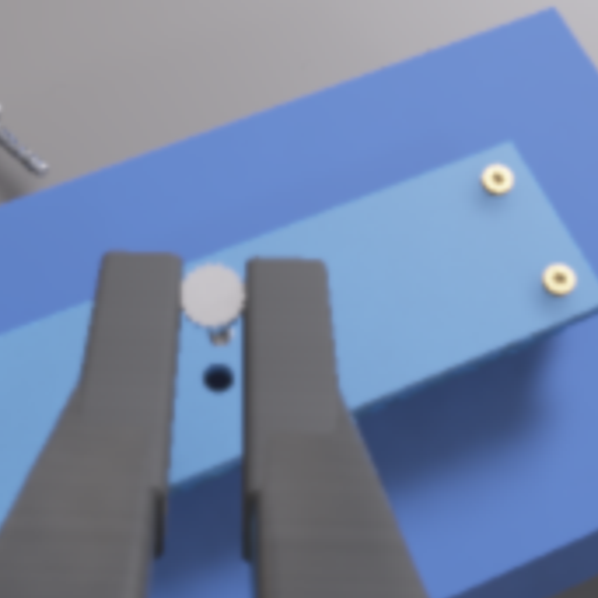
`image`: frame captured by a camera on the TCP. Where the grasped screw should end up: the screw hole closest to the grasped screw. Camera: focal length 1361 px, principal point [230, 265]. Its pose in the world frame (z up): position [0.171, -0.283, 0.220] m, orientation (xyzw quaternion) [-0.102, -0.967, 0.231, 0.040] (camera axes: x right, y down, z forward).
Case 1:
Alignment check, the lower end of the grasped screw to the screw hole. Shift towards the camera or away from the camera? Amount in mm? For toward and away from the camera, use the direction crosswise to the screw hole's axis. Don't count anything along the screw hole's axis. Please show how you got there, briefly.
Tip at [220, 335], screw hole at [218, 378]
Gap along the axis ≈ 10.0 mm
Pushed straight in, it lands at [218, 367]
Its miss has a component of 10.8 px away from the camera
Scale that way ≈ 7.19 px/mm
Offset = 10.8 / 7.19 = 1.5 mm
Answer: 1.5 mm towards
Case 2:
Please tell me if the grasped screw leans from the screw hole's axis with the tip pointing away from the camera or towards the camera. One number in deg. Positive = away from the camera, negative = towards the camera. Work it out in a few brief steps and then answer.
If it were straight, the grasped screw would be seen about 24° from end-on
It's seen about 14° from end-on
Its top leans 24 - 14 = 10° towards the camera, so its tip points away from the camera
Answer: 10
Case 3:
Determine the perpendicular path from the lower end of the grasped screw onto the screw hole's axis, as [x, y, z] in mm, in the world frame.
[0.4, 1.5, 0.0]
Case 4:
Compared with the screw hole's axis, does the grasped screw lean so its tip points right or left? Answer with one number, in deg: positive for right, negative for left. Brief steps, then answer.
Tip at [220, 335]
10 mm back along its center line: [216, 314]
If it were straight, that would be at [222, 300]
The difference has a component of 5.7 px left
At about 8.63 px/mm, that's 5.7 / 8.63 = 0.7 mm
Its top leans asin(0.7 / 10) = 4° that way, so its tip points right
Answer: 4
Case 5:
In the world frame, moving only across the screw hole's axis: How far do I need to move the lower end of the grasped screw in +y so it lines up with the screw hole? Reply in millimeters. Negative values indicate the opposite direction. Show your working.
Move right ≈ 0.0 mm, along [-0.96, 0.27, 0.00]
Move away from the camera ≈ -1.5 mm, along [-0.27, -0.96, 0.00]
y: 0.0 × 0.27 + -1.5 × -0.96 = 1.4 mm
Answer: 1.4
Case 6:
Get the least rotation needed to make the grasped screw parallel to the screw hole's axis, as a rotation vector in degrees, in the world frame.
[9, -6, 0]
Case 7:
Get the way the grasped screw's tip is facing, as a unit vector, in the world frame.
[-0.11, -0.15, -0.98]
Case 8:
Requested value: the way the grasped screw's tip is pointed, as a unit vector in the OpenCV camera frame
[0.05, 0.29, 0.95]
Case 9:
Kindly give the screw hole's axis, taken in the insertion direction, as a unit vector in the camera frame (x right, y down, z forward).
[-0.03, 0.45, 0.89]
